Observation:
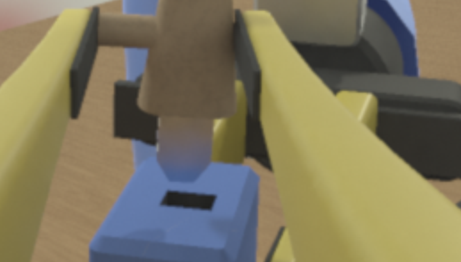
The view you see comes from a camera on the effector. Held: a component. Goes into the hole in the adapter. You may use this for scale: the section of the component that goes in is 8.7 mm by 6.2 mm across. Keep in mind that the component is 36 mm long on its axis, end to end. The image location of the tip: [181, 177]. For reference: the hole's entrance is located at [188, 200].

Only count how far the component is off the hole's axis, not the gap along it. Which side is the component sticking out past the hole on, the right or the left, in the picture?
left

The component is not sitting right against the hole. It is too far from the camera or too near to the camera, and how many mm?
Too near to the camera, by 3.9 mm.

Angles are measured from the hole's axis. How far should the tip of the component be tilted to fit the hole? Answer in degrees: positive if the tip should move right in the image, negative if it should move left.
+3°

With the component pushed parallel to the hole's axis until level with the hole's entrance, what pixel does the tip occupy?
[180, 210]

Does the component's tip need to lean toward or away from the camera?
It needs to lean toward the camera.

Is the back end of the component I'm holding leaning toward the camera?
Yes.

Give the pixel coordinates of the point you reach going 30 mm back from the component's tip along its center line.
[195, 7]

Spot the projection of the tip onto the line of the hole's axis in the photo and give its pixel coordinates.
[189, 168]

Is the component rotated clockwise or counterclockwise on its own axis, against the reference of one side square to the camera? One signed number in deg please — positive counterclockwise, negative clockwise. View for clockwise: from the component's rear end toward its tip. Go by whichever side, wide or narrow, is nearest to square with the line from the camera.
3

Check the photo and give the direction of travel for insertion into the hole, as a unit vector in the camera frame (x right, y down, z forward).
[-0.01, 0.97, 0.23]

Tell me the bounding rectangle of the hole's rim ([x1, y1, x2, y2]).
[159, 189, 217, 211]

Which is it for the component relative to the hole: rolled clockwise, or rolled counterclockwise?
counterclockwise

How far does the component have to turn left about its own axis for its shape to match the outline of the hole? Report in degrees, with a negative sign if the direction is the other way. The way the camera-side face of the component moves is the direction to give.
12
